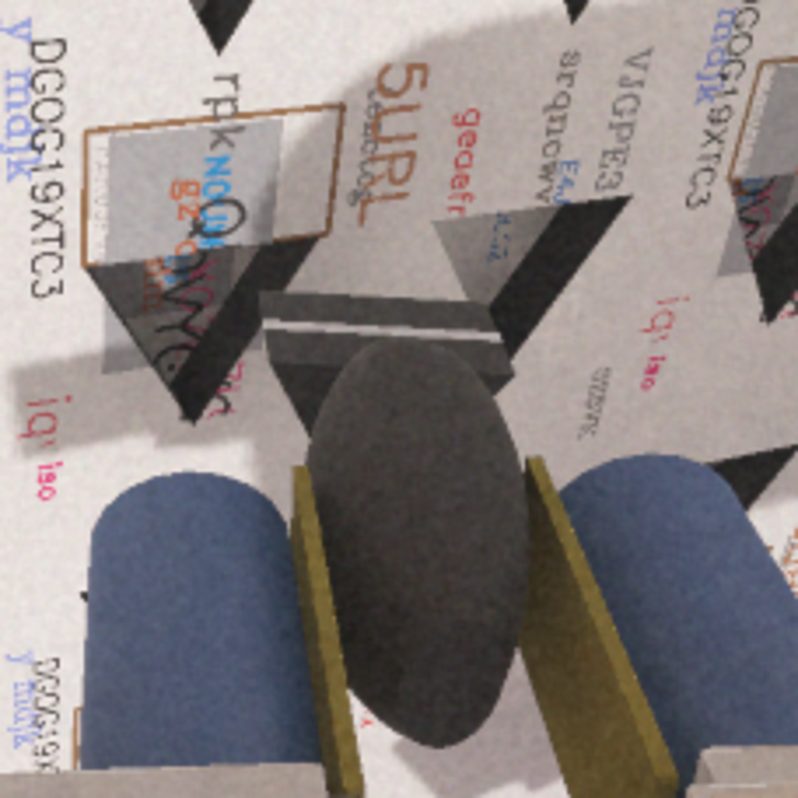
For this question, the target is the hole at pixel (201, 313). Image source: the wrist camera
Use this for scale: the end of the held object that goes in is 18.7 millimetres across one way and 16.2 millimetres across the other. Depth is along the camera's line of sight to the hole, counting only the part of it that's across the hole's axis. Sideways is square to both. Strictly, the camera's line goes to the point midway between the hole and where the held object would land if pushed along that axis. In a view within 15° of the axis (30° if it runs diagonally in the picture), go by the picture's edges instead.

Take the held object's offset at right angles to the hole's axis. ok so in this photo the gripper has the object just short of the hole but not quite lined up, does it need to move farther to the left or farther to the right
farther to the left
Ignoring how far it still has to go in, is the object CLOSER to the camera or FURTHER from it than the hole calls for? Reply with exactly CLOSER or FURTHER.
FURTHER
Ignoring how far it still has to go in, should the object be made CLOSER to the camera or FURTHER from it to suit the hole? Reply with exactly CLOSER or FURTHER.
CLOSER
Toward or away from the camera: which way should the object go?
Toward the camera
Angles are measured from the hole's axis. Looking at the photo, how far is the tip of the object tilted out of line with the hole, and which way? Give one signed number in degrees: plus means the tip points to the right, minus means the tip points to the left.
14°
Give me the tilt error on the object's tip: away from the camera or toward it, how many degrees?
Away from the camera, 11°
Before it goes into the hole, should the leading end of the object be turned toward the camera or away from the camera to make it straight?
toward
